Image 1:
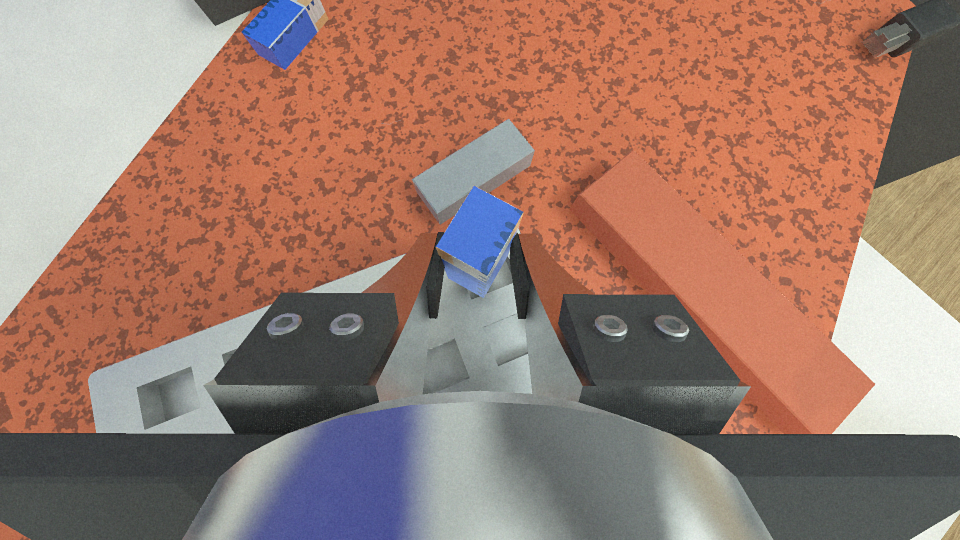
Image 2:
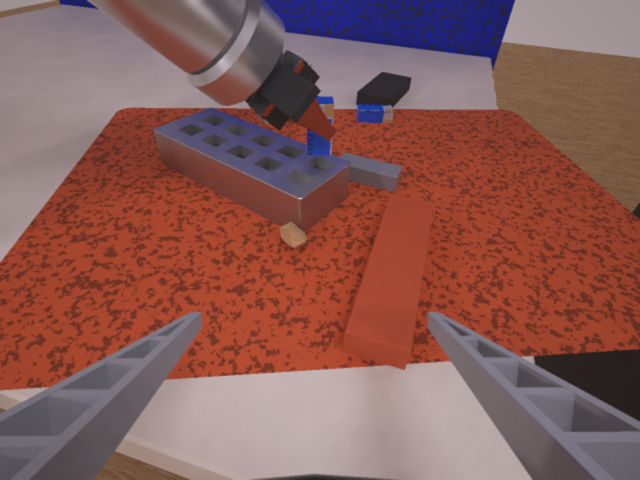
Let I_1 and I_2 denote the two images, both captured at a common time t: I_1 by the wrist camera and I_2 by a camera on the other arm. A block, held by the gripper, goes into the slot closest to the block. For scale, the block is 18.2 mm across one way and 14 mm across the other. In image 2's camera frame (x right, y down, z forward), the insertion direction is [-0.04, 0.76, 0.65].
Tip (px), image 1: (478, 265)
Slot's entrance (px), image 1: (487, 272)
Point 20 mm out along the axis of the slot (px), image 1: (489, 259)
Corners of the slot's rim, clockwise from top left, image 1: (456, 263), (503, 245), (518, 280), (471, 299)
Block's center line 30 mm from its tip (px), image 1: (479, 240)
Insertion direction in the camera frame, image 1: [-0.01, 0.21, 0.98]
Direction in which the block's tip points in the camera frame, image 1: [-0.01, 0.21, 0.98]
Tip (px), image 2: (318, 150)
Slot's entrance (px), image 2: (320, 163)
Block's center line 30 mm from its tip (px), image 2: (320, 112)
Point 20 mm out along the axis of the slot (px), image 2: (321, 139)
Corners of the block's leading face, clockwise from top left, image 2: (306, 146), (330, 146), (331, 155), (306, 155)
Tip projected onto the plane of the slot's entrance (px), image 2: (318, 161)
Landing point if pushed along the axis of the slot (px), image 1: (478, 271)

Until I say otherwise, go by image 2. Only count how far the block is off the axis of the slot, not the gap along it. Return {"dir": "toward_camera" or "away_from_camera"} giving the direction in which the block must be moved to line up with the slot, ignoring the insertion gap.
{"dir": "toward_camera"}

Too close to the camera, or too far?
Too far.

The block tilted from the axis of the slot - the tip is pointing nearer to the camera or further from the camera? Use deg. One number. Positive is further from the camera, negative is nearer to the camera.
0

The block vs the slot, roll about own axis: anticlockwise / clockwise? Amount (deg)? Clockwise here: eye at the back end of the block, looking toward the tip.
Anticlockwise, 38°

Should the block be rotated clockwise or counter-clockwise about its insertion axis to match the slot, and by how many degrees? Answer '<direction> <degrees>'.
clockwise 38

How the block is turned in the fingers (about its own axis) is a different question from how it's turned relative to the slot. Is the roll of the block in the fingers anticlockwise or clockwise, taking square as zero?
Clockwise
